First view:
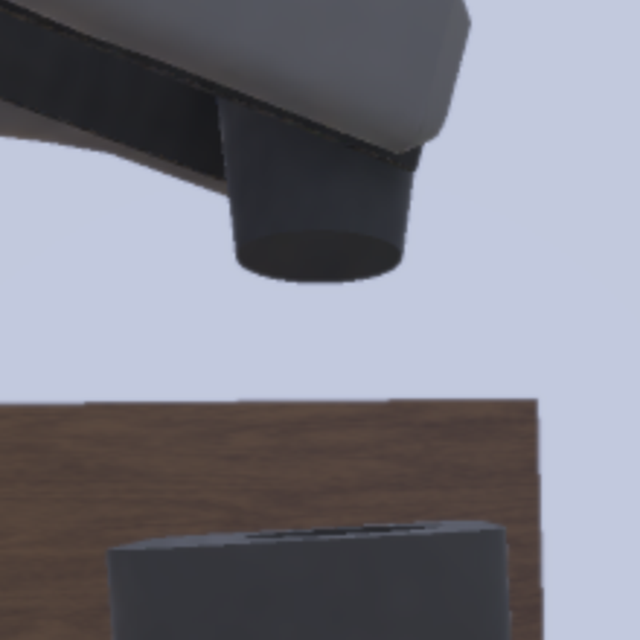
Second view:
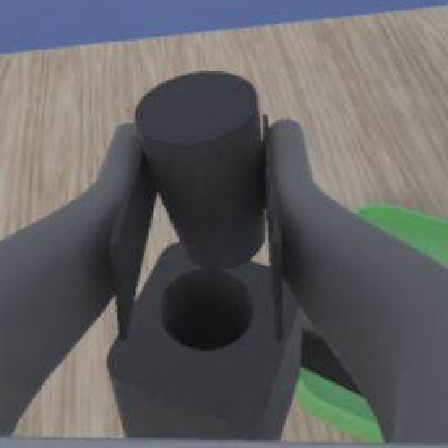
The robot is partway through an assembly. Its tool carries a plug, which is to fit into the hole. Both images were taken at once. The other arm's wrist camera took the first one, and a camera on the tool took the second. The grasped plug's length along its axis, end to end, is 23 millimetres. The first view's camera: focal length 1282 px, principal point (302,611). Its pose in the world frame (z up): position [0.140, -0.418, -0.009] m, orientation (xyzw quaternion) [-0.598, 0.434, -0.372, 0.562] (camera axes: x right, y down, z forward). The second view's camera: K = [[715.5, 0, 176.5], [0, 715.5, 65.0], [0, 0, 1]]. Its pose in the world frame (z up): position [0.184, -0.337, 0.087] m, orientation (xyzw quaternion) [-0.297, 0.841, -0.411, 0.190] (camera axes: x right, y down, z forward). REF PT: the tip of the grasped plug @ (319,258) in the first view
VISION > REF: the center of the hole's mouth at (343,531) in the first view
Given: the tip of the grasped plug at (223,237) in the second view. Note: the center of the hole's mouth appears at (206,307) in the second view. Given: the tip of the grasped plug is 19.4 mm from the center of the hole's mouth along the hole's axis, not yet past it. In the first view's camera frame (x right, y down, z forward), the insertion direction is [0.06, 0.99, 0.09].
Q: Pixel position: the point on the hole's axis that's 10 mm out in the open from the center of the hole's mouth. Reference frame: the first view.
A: (336,397)
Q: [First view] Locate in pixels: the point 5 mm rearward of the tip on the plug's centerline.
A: (319,189)
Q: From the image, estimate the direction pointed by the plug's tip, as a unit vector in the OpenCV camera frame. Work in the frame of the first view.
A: [-0.01, 1.00, -0.05]
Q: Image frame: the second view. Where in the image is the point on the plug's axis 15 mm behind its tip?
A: (205,154)
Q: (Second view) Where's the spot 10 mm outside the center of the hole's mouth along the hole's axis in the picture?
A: (202,268)
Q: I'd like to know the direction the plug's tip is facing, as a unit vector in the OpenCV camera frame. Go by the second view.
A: [0.19, 0.85, 0.50]
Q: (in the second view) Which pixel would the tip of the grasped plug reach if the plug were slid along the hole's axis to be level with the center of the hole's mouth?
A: (228,318)
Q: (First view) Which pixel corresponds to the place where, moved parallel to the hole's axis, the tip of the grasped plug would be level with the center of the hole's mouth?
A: (334,533)
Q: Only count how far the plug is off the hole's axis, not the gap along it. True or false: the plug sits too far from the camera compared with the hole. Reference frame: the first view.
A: False
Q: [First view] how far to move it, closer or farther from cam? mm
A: farther, 4 mm
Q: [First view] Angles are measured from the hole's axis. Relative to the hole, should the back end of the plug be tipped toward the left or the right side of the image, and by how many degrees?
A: Toward the left side, 3.6 degrees
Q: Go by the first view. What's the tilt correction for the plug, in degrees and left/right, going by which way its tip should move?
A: 3.6° right
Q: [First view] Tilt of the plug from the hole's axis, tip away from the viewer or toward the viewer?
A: Toward
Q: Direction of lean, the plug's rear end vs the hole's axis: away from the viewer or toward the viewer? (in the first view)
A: Away
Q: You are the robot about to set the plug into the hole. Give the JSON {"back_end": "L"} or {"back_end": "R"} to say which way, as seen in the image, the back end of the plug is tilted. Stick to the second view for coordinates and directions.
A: {"back_end": "L"}
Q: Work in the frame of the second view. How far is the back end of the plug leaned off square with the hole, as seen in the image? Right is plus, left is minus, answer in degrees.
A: -5.9°
